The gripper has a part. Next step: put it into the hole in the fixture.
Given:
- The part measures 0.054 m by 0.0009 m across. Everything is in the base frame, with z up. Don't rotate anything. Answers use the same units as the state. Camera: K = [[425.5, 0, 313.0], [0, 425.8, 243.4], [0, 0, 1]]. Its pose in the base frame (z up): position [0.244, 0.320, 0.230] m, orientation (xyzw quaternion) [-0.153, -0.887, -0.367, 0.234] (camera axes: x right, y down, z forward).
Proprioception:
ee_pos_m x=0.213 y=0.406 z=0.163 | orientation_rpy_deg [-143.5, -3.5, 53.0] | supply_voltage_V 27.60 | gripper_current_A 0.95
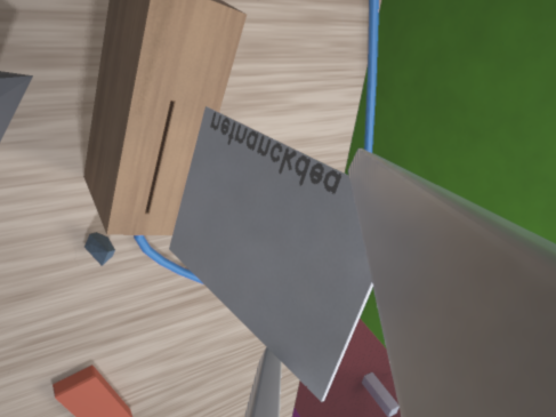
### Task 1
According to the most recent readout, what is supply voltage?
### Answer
27.60 V
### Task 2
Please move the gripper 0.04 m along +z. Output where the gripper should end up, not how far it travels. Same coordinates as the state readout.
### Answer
x=0.213 y=0.406 z=0.203
